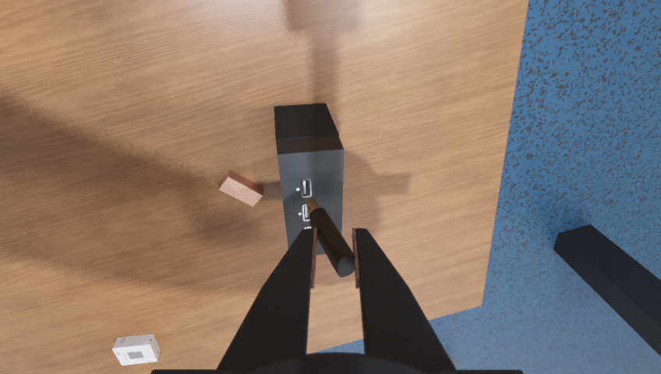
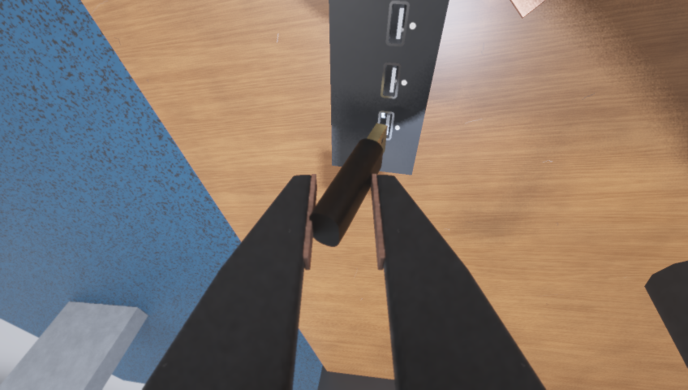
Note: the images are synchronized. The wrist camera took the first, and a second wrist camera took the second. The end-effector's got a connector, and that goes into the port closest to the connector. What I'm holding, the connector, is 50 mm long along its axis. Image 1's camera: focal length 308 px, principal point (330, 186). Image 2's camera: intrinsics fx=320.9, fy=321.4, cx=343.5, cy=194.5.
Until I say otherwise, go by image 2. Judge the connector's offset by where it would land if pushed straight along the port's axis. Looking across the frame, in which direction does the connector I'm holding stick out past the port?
To the left.
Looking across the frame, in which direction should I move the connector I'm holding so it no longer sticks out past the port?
To the right.
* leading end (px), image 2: (380, 137)
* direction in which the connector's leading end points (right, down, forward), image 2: [0.40, -0.65, 0.64]
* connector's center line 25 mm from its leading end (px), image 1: (326, 232)
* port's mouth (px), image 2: (385, 126)
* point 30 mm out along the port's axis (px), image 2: (378, 171)
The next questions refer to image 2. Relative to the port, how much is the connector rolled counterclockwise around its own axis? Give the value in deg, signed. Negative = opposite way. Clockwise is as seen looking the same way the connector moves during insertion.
1
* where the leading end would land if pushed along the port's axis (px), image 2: (383, 119)
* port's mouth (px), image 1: (306, 188)
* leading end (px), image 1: (310, 205)
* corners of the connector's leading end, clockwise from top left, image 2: (376, 122), (387, 125), (385, 150), (374, 148)
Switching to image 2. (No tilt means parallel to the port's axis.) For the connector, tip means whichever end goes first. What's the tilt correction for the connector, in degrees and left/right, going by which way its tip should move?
14° left
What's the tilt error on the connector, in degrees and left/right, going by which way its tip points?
14° right
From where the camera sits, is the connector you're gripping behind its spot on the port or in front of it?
In front
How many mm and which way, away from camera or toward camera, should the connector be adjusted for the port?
3.2 mm away from the camera.
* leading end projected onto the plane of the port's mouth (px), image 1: (307, 192)
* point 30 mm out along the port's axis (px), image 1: (311, 220)
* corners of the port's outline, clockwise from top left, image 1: (301, 180), (309, 179), (310, 195), (302, 196)
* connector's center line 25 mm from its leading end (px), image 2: (356, 176)
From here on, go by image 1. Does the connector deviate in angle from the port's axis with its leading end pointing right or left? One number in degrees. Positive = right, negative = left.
-14
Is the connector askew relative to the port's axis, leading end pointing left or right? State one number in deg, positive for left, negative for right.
14
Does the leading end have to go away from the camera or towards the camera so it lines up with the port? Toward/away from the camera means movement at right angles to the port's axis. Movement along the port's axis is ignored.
towards
